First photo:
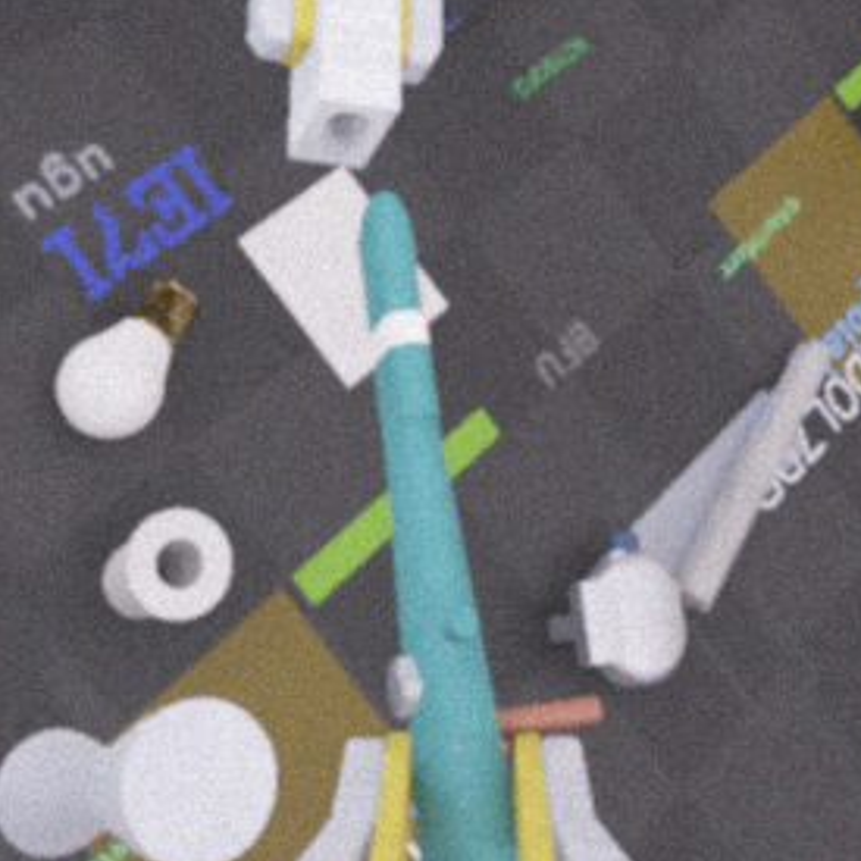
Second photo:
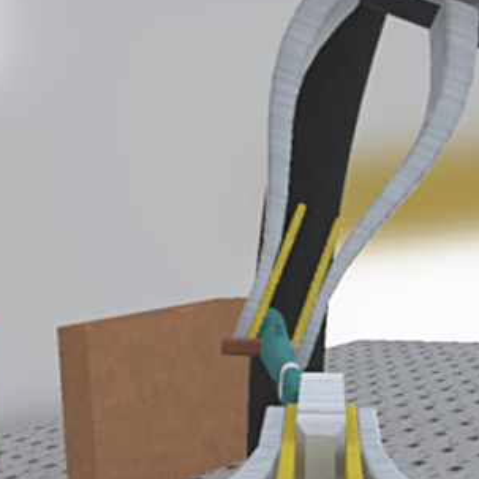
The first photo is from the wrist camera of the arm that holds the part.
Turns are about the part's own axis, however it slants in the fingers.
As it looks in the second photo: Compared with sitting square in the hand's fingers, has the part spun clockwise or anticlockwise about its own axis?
anticlockwise
